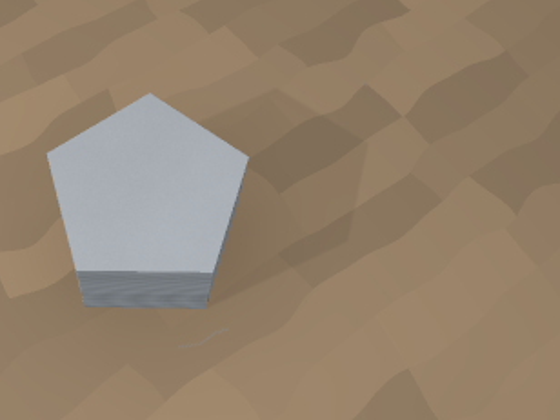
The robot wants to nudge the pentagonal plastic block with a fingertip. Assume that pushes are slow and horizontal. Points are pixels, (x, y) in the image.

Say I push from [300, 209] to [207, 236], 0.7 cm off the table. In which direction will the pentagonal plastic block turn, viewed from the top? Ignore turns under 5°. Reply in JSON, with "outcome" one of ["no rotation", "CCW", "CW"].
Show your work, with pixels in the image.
In the image, it goes mostly left.
The center of mass is at [147, 208]. Projected to the push's height, it's at [147, 220].
The push's line passes below the center of mass.
Pushing left, below the center of mass, turns it clockwise.
Answer: {"outcome": "CW"}
